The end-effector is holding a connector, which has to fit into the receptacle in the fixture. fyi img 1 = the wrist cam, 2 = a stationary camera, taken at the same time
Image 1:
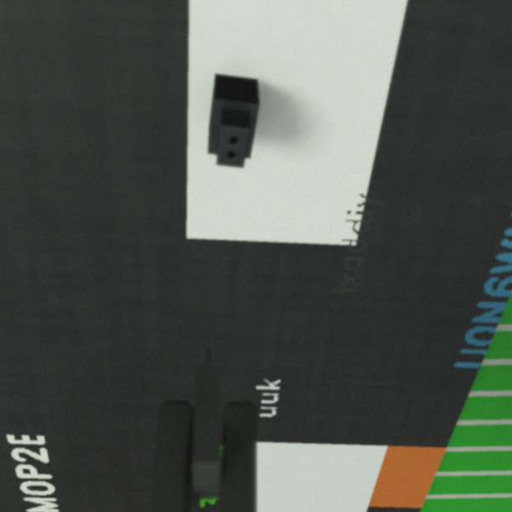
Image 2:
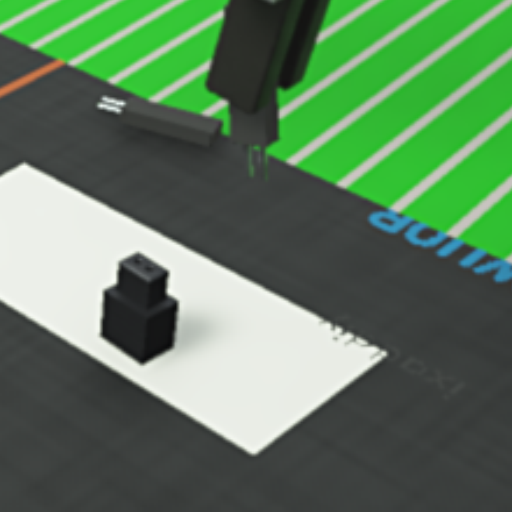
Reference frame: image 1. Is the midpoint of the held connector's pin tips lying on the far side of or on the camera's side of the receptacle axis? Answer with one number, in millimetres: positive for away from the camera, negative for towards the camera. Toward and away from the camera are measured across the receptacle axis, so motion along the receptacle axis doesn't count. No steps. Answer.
28
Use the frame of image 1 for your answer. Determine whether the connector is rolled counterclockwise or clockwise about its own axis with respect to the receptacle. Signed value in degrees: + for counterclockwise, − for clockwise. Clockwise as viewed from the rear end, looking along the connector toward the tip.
8
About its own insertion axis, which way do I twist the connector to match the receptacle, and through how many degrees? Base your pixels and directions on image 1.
Clockwise, through 8 degrees.
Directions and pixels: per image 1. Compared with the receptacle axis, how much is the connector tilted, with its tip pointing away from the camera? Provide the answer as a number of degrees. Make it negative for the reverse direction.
12
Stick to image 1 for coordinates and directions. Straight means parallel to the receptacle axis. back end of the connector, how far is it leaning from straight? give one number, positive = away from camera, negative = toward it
-12°
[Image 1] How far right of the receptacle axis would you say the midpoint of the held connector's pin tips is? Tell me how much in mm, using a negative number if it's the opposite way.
-5
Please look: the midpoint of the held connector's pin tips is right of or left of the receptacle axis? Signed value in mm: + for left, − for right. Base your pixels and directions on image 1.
5
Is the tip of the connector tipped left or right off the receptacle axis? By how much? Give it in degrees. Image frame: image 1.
1° left
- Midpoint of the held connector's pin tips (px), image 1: [207, 358]
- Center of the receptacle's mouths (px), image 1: [232, 148]
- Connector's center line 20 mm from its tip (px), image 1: [207, 421]
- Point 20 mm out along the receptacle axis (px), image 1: [233, 198]
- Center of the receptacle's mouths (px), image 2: [143, 264]
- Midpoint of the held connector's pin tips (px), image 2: [256, 177]
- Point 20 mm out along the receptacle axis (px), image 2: [150, 189]
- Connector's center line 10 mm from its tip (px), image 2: [254, 130]
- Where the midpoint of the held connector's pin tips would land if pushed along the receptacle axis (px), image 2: [234, 328]
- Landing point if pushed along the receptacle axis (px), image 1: [211, 248]
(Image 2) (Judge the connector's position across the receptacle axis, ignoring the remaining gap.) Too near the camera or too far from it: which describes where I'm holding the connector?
Too near the camera.
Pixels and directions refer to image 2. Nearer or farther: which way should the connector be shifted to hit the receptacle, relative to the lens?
Farther
